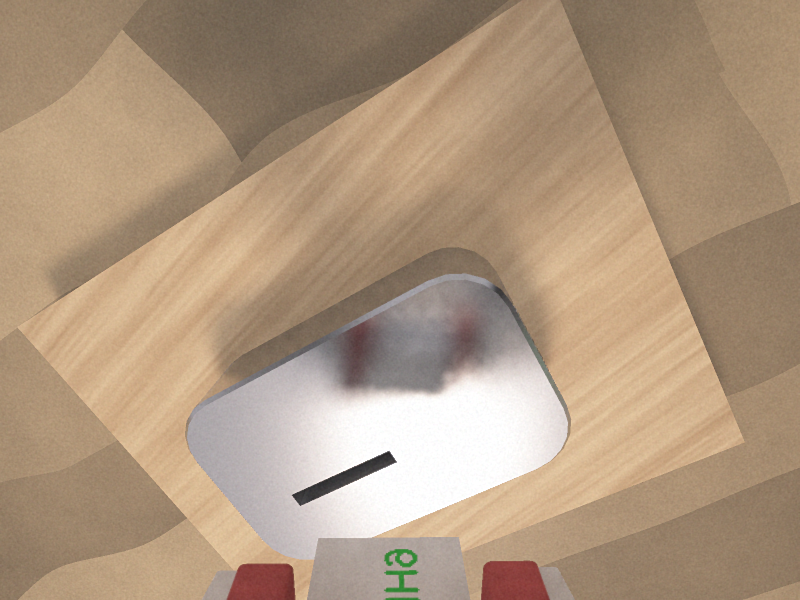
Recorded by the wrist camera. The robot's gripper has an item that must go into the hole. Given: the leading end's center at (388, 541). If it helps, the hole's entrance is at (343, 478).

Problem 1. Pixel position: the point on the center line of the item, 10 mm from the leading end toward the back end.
(388, 592)

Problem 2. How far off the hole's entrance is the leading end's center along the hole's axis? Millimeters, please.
20.8 mm

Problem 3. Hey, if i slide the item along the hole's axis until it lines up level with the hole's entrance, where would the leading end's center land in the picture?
(396, 462)

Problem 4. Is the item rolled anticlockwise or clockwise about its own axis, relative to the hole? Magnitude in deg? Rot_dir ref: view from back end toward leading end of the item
31° clockwise

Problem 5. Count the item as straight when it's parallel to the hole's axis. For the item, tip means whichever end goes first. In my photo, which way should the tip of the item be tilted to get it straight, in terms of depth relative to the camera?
Toward the camera

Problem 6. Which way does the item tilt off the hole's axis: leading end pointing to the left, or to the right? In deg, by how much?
4° left

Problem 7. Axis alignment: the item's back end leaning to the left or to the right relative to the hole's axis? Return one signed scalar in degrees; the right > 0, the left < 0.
4

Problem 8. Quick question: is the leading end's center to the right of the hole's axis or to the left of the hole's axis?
right

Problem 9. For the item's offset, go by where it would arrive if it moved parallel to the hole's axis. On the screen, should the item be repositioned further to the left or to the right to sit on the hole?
It should be repositioned further to the left.

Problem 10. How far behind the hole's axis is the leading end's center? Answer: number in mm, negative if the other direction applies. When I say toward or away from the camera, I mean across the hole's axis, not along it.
-6.7

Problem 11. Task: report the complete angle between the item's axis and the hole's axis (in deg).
5
